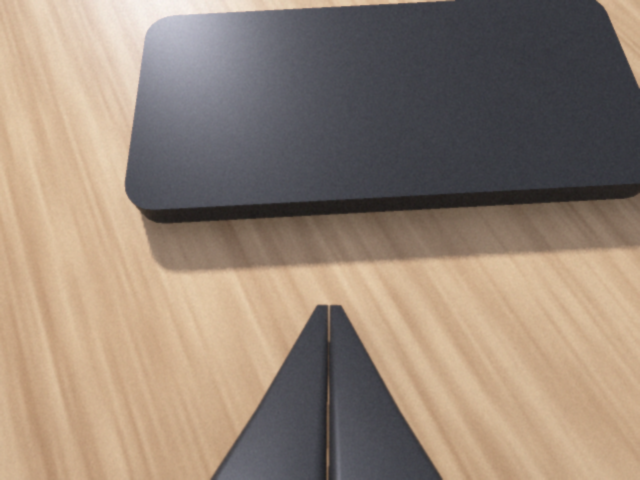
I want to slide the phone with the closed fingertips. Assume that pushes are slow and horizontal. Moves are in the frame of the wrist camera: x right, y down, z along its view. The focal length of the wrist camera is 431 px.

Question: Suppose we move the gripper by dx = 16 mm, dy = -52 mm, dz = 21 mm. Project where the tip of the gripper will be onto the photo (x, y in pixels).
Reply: (381, 124)

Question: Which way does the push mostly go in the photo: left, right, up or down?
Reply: up

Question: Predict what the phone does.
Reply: It slides along with almost no turn.
